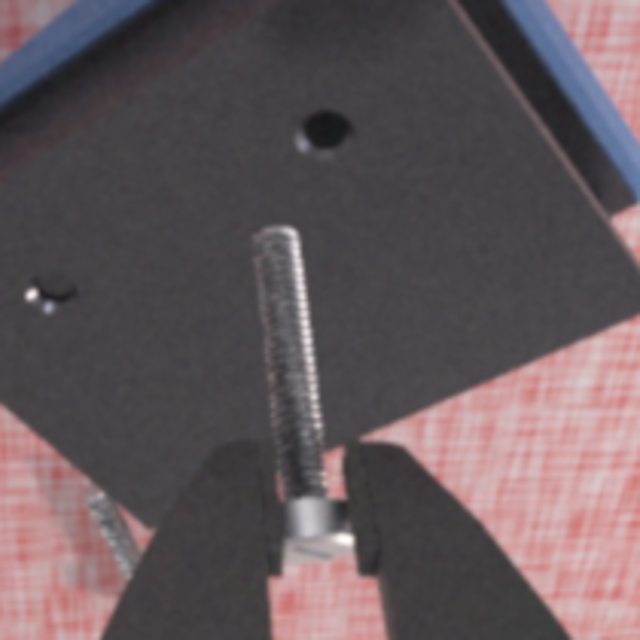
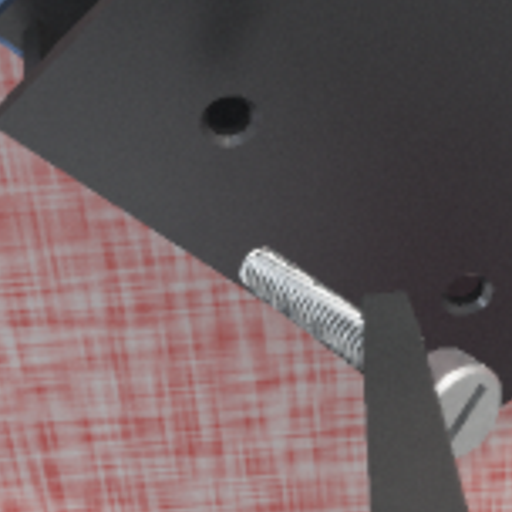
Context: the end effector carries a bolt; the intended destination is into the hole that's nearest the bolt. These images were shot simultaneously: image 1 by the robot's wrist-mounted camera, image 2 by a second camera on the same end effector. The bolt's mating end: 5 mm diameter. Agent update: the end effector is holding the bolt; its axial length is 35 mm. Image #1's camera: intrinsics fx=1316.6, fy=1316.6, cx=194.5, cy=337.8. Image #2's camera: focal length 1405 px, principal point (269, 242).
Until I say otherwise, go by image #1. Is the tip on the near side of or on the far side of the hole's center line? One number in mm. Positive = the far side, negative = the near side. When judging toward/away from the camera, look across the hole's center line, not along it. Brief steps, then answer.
Image #1: tip at (274, 236), hole at (325, 135)
Image #2: tip at (258, 267), hole at (230, 121)
Let g be the gap along the axis, d the offset away from image #1's camera, and s the offset to the right in image #1
s ≈ -5.0 mm
In image #1 it looks 10.9 mm out along the axis: 0.56 g + 0.83 d + 0.02 s = 10.9
In image #2 it looks -1.0 mm across the axis (right is positive): 1.0 d + 0.08 s = -1.0
Solving: g = 20.5 mm, d = -0.6 mm
=> -0.6
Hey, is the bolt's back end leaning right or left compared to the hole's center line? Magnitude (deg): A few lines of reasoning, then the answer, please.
Tip at (274, 236)
30 mm back along its center line: (306, 505)
If it were straight, that would be at (258, 441)
The difference has a component of 51.3 px right
At about 10.56 px/mm, that's 51.3 / 10.56 = 4.9 mm
Its back end leans asin(4.9 / 30) = 9° that way, so its tip points left
=> right, 9 deg
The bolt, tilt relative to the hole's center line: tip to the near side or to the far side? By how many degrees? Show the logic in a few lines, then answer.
If it were straight, the bolt would be seen about 38° from end-on
It's seen about 63° from end-on
Its back end leans 63 - 38 = 25° to the far side, so its tip points to the near side
=> near side, 25 deg
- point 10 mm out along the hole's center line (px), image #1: (323, 185)
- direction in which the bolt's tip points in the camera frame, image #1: [-0.08, -0.91, 0.40]
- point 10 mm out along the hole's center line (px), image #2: (243, 172)
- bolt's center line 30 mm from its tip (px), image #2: (429, 391)
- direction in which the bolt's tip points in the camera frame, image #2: [-0.53, -0.36, 0.77]
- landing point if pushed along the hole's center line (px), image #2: (230, 156)
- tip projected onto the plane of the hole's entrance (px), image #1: (283, 129)
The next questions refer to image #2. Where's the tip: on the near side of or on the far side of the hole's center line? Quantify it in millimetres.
far side, 4.9 mm
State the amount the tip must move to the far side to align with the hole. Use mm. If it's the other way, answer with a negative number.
-4.9
